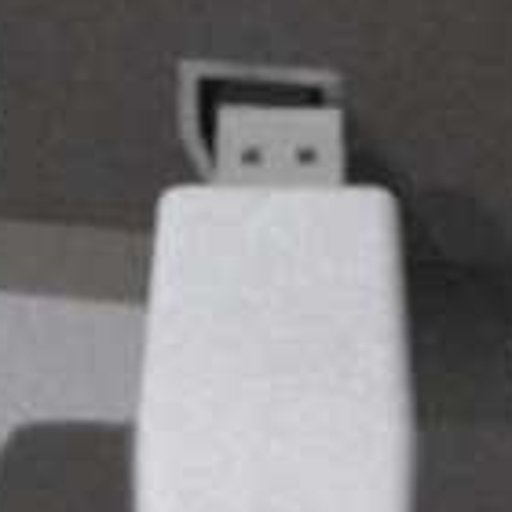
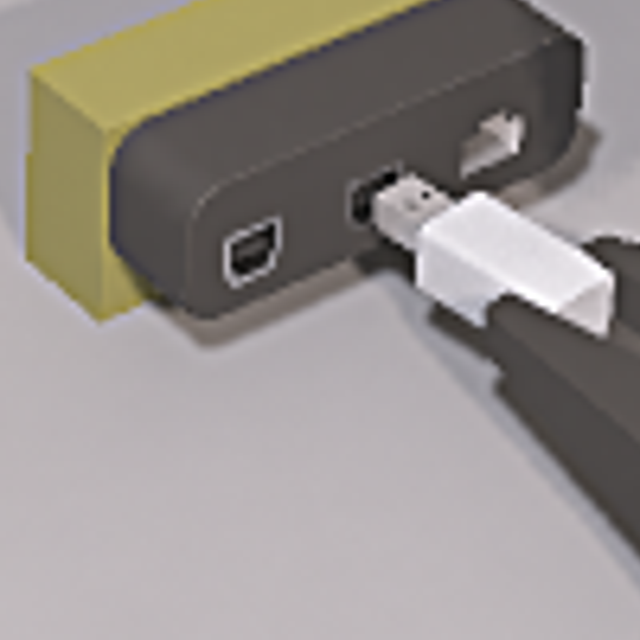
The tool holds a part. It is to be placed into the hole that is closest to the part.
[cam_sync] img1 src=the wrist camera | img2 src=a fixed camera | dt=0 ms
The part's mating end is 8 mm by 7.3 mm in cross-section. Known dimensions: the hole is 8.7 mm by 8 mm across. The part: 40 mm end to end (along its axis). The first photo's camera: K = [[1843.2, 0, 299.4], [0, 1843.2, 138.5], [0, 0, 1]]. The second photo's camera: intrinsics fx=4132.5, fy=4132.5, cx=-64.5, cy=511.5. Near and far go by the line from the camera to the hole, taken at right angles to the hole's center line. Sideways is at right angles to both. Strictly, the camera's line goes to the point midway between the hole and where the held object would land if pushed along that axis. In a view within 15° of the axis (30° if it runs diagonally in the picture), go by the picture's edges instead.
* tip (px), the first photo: (279, 151)
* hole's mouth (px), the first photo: (259, 128)
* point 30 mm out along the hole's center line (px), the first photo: (186, 431)
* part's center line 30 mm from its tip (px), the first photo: (276, 469)
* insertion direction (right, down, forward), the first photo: [0.12, -0.57, 0.81]
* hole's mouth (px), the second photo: (373, 198)
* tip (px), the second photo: (390, 203)
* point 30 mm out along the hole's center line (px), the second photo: (499, 295)
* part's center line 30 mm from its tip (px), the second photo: (533, 291)
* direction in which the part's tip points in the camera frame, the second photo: [-0.66, -0.49, 0.56]
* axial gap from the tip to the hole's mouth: 2.1 mm
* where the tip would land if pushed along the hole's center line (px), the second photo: (382, 196)
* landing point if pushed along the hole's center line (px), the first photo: (283, 133)

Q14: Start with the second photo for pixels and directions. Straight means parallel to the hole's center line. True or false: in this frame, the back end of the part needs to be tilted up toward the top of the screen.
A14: False

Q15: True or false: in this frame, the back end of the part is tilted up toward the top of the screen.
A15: True

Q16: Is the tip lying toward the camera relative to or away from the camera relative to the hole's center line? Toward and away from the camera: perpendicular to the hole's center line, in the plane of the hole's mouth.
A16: away

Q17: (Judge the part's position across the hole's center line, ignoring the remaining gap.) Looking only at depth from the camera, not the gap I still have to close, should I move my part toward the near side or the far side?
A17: Toward the near side.

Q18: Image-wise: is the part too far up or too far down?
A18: Too far up

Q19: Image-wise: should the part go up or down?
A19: Down

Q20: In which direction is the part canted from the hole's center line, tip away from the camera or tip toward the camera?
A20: toward

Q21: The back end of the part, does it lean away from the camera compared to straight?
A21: Yes

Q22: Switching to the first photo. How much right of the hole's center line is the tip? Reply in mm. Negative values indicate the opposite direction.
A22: 1.7

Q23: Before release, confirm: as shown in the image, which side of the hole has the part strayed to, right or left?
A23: Right
